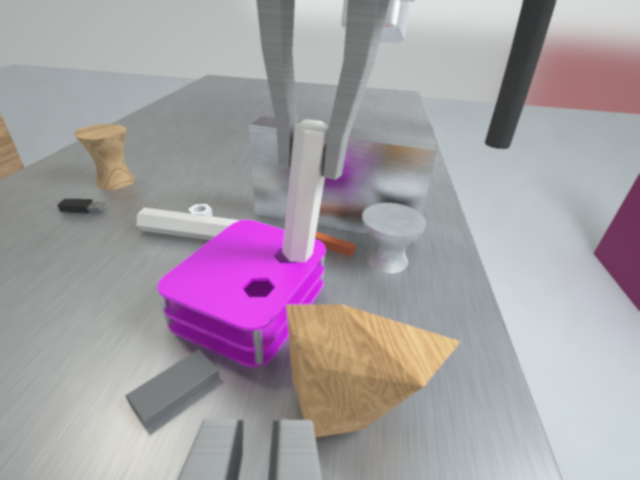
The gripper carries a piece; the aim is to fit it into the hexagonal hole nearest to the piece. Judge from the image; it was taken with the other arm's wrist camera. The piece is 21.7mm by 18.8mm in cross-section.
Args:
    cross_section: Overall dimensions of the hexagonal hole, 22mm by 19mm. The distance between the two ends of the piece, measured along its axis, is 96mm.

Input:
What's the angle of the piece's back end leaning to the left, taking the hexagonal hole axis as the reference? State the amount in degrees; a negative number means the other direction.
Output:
-5
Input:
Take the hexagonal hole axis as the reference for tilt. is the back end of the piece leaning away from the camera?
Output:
no
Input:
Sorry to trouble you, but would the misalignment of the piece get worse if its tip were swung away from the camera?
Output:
Yes
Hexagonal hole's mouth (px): (288, 255)
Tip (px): (297, 254)
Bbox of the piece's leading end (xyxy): [284, 246, 309, 262]
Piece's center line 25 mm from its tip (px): (300, 226)
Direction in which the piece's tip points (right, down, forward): [-0.15, 0.79, 0.60]
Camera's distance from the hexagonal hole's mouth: 27.1 cm
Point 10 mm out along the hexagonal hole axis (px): (288, 244)
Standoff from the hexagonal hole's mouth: 1 mm
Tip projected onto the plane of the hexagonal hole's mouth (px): (297, 255)
